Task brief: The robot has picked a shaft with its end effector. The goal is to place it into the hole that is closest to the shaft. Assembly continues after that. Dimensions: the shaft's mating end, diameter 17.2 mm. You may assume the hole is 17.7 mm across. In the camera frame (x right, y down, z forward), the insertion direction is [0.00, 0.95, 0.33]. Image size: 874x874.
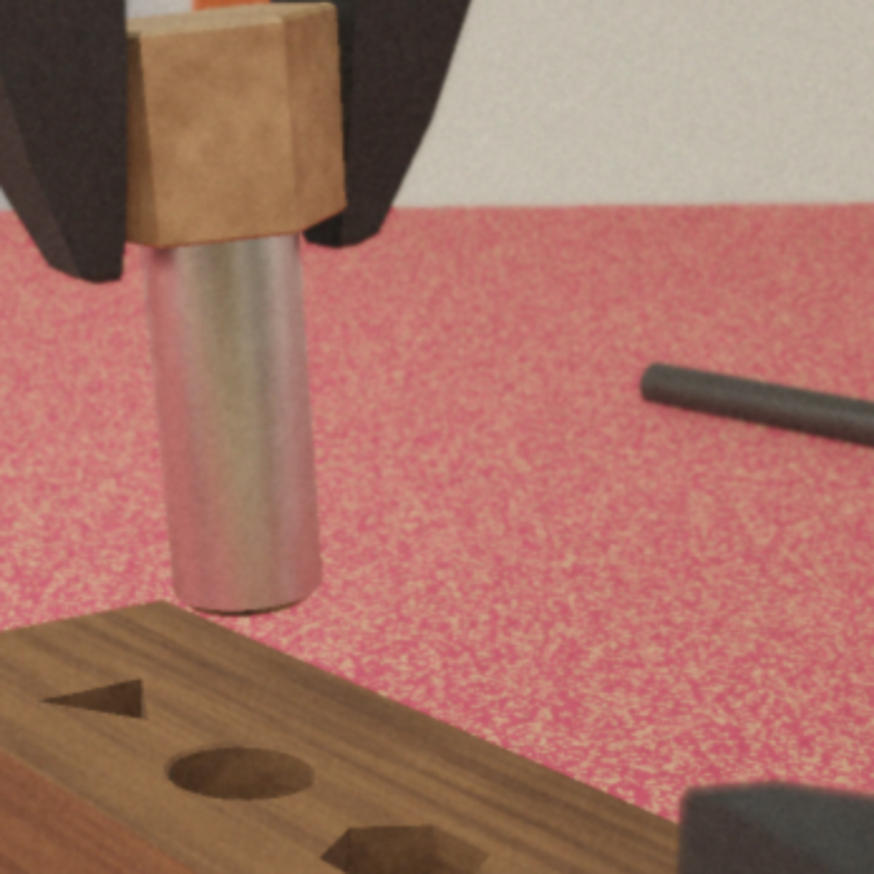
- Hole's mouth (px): [241, 769]
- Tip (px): [248, 594]
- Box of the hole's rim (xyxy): [168, 743, 316, 798]
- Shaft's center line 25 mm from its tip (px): [230, 380]
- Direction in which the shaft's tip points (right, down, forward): [0.10, 0.92, 0.37]
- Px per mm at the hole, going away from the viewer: 3.1
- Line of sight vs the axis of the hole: 68°
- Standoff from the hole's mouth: 23 mm
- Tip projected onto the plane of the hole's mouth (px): [245, 779]
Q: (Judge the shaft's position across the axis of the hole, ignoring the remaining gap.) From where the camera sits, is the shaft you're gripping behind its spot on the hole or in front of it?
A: In front
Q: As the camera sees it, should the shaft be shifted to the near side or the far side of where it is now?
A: the far side
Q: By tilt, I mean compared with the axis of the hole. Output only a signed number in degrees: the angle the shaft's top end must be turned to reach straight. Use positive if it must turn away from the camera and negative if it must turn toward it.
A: 3
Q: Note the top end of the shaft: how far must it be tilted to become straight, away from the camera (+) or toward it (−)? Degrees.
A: 3°
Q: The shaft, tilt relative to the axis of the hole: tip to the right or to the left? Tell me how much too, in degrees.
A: 5° right
